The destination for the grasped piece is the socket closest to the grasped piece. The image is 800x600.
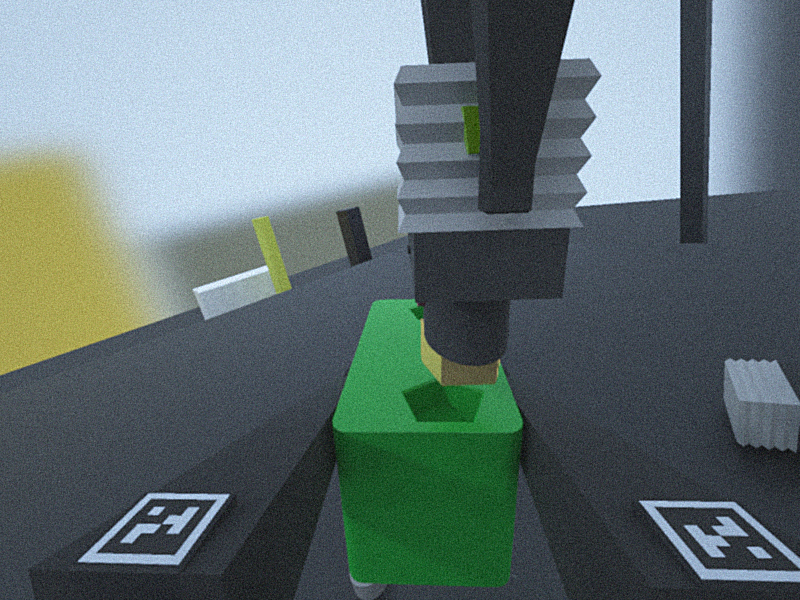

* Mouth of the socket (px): (443, 399)
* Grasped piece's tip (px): (462, 368)
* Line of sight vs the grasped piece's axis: 62°
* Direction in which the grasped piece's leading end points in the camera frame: [0.03, 0.94, 0.33]
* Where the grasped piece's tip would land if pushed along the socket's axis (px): (462, 402)
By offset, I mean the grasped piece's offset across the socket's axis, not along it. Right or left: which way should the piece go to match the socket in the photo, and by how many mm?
Left, 5.7 mm
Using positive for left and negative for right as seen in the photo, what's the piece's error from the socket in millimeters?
-5.7 mm
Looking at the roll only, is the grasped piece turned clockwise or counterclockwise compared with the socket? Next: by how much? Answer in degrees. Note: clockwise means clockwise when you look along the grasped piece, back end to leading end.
3° counterclockwise
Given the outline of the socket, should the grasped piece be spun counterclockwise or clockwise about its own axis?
Clockwise
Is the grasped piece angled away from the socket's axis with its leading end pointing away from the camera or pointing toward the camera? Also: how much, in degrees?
1° toward
